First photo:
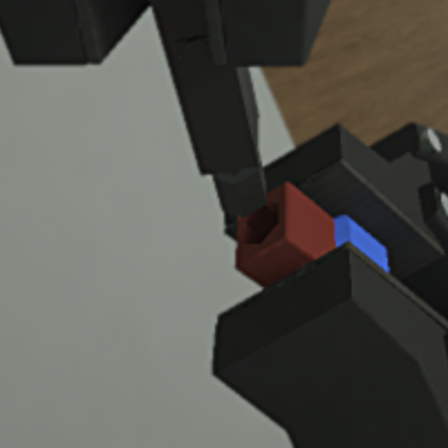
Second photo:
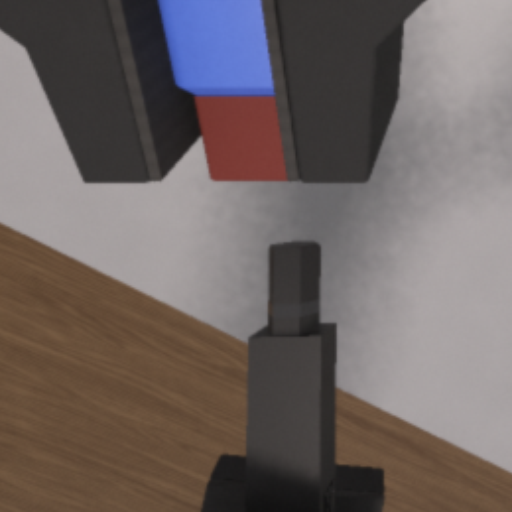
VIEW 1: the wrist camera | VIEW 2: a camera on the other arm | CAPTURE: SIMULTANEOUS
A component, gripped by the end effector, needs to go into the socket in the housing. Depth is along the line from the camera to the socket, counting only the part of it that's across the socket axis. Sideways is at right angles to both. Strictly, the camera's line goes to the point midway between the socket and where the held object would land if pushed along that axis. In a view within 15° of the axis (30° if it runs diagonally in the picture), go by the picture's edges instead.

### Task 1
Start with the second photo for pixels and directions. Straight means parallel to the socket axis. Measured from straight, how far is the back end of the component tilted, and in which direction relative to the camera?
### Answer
28°, toward the camera
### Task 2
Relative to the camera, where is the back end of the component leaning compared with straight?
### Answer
Toward the camera
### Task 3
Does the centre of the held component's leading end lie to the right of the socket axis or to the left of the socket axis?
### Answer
Right
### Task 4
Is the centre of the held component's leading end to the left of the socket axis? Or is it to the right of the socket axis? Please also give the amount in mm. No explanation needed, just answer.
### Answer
Right, 2 mm
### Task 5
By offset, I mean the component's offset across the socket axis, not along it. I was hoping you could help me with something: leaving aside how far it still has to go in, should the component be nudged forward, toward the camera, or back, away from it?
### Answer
back
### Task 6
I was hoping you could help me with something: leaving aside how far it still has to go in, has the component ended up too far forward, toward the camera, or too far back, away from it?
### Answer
forward
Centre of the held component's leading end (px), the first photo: [245, 198]
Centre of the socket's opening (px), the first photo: [261, 222]
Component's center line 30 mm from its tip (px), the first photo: [196, 8]
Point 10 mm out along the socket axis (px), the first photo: [211, 184]
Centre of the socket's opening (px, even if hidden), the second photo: [264, 163]
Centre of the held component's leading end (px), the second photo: [294, 244]
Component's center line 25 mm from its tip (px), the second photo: [292, 467]
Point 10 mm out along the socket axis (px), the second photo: [276, 233]
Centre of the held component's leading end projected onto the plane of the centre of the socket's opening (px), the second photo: [285, 182]
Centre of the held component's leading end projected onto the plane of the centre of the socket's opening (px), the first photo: [287, 231]
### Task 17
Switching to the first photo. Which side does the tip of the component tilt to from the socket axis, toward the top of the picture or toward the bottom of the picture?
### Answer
Down
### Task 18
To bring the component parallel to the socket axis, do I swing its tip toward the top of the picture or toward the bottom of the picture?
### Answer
Up
